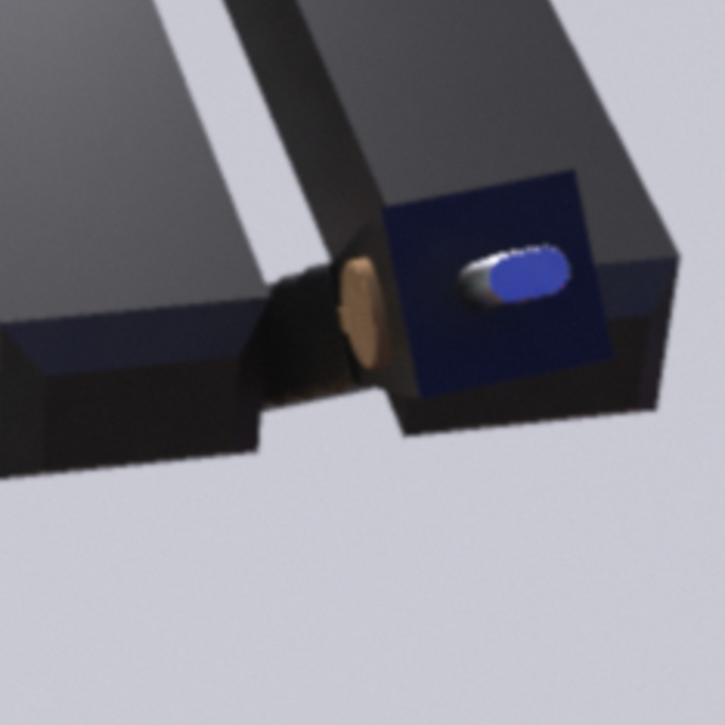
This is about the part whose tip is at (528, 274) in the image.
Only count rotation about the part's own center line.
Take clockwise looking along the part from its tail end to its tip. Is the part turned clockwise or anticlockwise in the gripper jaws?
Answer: clockwise
